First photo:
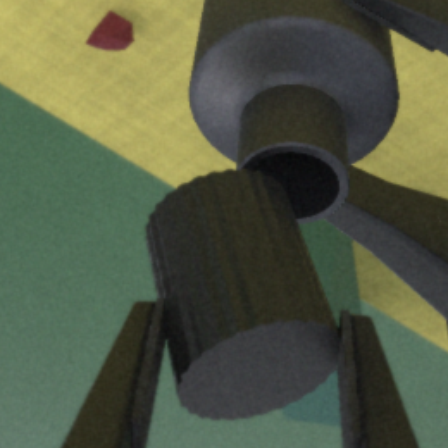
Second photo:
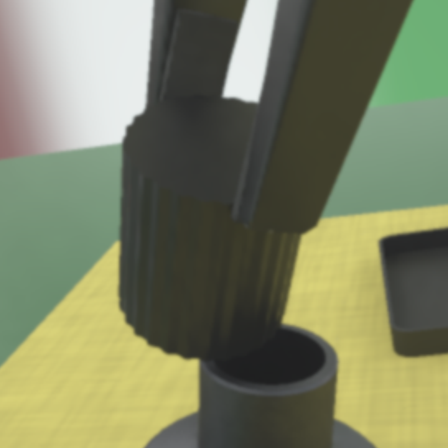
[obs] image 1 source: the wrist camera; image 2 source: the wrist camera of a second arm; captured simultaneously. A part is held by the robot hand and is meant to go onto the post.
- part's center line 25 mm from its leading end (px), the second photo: [218, 165]
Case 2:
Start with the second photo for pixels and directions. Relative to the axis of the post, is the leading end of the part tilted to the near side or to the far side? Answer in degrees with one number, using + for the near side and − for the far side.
-17.9
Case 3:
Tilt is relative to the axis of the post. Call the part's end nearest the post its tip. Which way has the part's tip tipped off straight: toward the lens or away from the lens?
Away from the lens, by 17.9°.
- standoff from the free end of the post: 4.3 mm
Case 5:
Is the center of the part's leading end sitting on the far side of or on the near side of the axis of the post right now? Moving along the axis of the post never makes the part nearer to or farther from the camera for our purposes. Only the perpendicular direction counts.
far side
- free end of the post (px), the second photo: [268, 353]
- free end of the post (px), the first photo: [292, 186]
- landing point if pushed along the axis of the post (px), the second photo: [202, 322]
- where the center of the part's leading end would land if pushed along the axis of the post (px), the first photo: [219, 201]
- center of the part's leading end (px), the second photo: [202, 297]
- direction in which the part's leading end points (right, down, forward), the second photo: [-0.12, 0.78, 0.61]
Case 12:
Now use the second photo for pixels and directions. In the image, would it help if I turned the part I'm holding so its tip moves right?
Yes
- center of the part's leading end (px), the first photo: [217, 219]
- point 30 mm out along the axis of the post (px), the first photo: [290, 340]
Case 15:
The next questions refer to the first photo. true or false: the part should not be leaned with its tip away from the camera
false
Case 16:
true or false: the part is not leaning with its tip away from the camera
true
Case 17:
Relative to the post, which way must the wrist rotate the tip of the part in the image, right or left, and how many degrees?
Right, 18.3 degrees
